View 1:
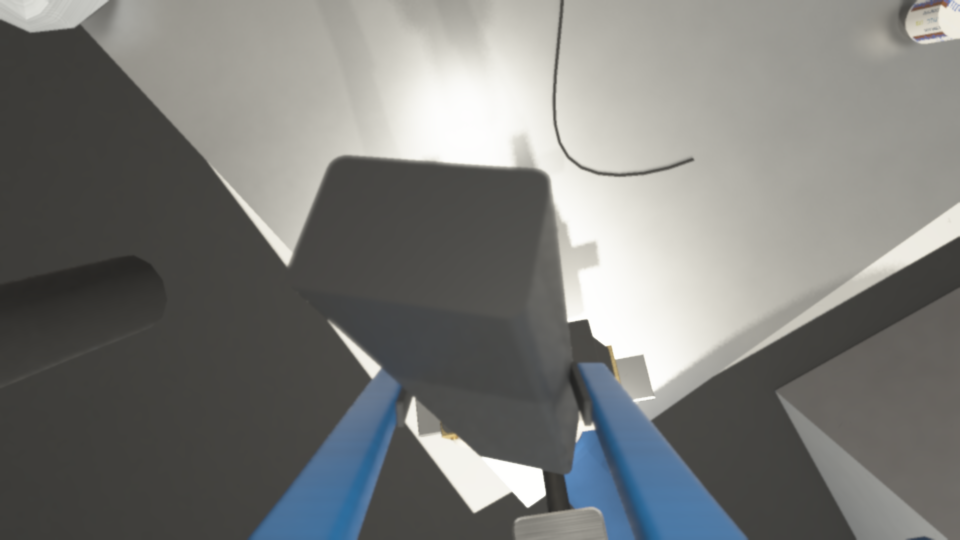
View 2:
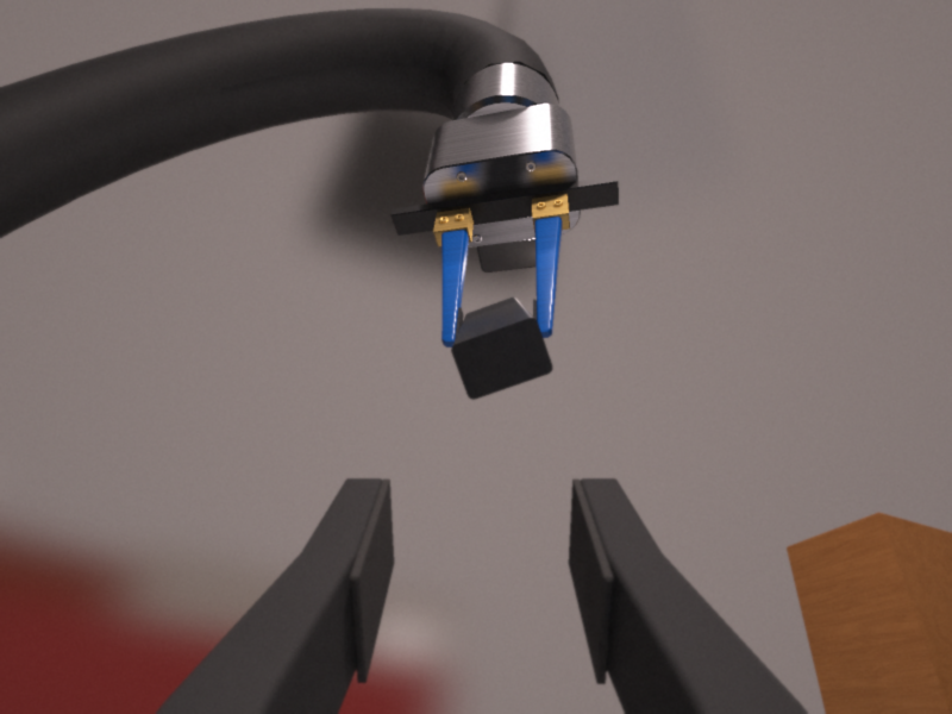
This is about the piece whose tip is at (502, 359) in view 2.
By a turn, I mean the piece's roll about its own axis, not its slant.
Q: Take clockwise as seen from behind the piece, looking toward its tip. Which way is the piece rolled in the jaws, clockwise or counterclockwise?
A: Clockwise
